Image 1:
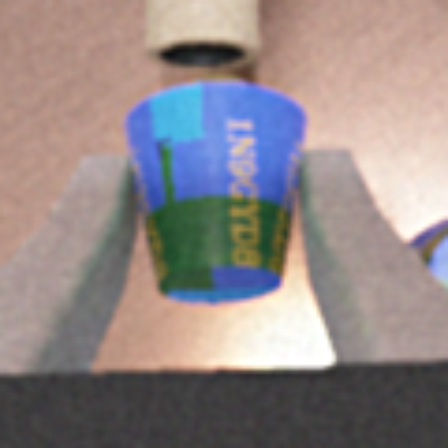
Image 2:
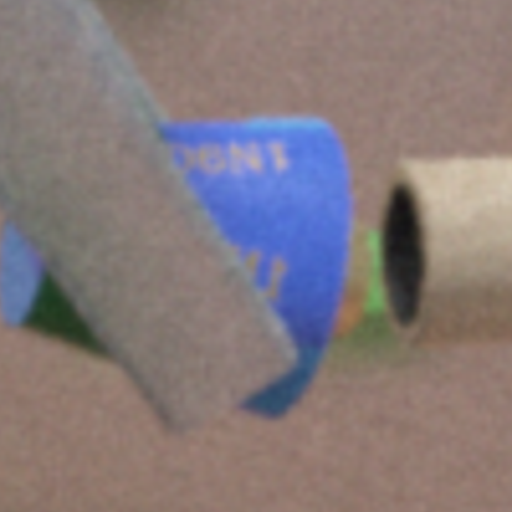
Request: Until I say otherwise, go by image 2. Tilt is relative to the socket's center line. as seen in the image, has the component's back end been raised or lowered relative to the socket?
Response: it's been raised.

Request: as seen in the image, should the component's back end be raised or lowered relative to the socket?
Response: it should be lowered.

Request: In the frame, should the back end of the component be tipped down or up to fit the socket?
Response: down

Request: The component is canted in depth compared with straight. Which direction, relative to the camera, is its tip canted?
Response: Away from the camera

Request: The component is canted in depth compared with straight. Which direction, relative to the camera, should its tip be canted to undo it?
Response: Toward the camera

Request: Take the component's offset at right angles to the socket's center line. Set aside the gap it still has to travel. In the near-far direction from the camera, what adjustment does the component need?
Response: Move it farther from the camera.

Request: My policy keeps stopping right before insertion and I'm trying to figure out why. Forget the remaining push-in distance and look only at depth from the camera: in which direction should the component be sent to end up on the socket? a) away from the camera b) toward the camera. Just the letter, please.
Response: a

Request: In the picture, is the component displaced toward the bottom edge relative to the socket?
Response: Yes

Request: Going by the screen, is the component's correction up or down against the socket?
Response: The correction is up on the screen.

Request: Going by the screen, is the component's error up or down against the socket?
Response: The error is down on the screen.
